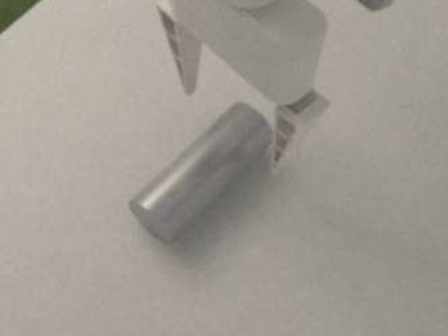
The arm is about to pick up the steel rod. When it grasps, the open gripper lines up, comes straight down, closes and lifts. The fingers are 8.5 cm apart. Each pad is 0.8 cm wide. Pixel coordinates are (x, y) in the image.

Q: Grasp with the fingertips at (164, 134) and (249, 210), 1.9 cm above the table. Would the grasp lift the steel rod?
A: Yes.
